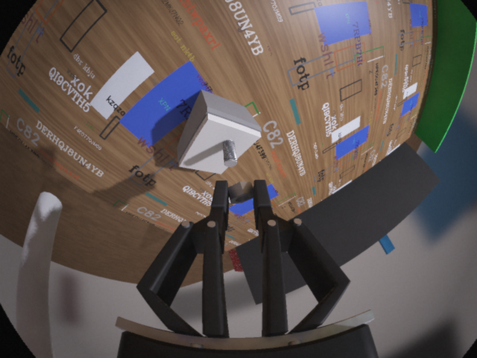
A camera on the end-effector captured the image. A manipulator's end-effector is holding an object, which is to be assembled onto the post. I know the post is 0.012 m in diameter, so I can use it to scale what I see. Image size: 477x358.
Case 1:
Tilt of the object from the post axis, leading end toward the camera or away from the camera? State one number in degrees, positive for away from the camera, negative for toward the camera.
-0.2

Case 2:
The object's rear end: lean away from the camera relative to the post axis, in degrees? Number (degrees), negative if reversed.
0.2

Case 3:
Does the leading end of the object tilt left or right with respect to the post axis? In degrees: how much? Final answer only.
9.8 deg left

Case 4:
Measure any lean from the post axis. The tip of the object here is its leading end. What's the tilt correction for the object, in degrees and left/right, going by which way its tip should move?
9.8° right

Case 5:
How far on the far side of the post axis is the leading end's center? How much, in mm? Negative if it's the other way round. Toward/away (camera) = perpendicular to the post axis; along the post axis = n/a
-2.1

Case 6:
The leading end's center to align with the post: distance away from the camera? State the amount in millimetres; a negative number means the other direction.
2.1

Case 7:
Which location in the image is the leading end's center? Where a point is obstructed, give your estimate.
(239, 187)

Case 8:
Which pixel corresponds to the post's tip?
(230, 163)

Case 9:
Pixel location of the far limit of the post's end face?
(231, 167)

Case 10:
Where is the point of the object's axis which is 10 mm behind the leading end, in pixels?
(242, 198)

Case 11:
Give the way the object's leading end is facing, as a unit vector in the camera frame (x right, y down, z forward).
[-0.32, -0.86, 0.40]

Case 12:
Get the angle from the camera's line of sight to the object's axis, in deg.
68.0

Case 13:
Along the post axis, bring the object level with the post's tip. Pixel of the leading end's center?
(235, 161)

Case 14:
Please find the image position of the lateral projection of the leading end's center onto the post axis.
(233, 189)
